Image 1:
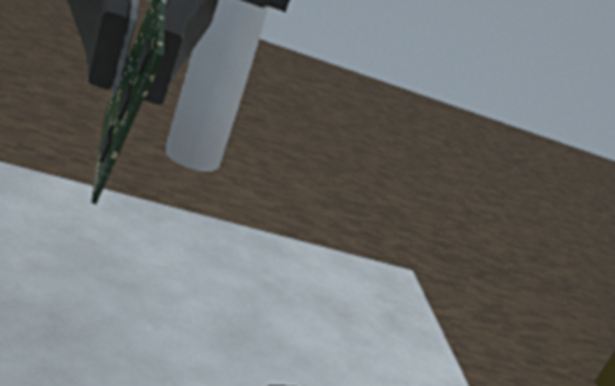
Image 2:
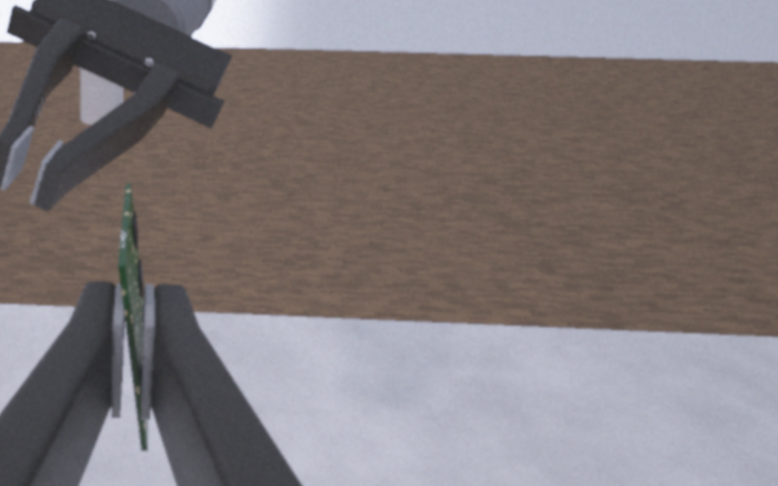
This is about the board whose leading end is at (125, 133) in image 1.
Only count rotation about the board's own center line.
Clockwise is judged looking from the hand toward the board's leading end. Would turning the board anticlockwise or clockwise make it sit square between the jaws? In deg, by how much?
7.8 degrees clockwise
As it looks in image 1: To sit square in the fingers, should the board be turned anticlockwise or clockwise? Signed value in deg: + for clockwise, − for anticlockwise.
-7.8
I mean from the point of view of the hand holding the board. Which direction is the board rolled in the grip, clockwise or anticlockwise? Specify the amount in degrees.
7.8 degrees anticlockwise
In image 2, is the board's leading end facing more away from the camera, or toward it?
Away
